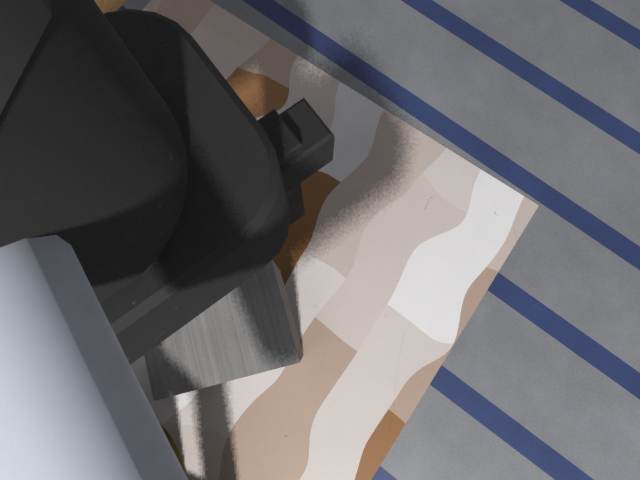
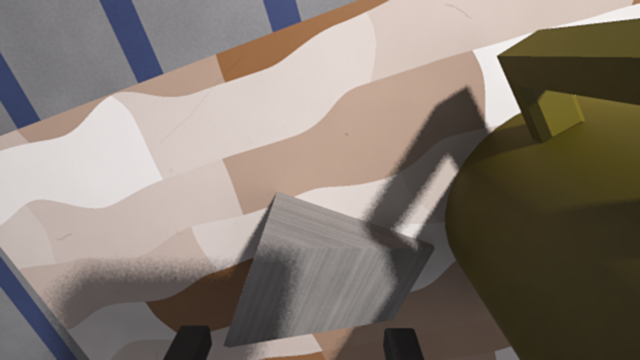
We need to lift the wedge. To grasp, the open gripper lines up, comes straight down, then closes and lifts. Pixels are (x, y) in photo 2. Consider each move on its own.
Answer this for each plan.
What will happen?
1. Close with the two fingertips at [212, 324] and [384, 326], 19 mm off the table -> It slips out of the fingers as they lift.
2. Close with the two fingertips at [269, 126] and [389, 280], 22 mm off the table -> It slips out of the fingers as they lift.
